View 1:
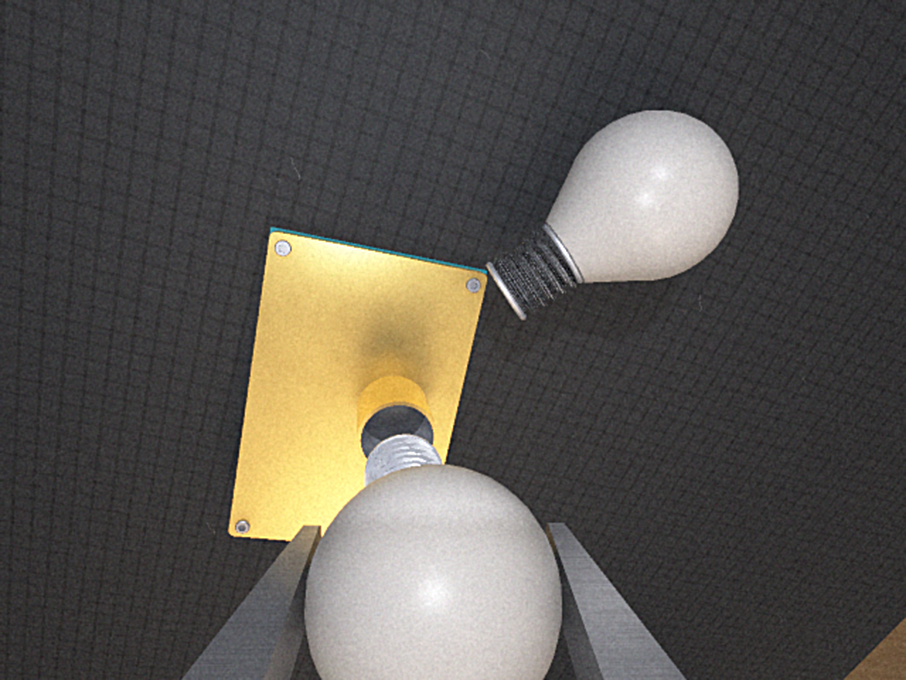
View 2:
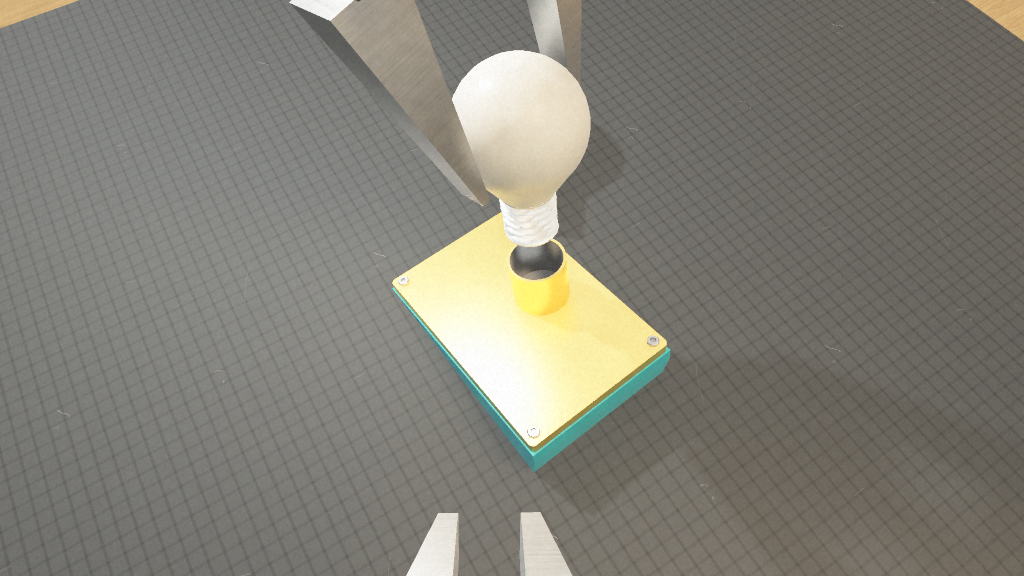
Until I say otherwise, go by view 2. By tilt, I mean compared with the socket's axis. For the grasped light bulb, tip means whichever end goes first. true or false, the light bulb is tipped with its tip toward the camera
true
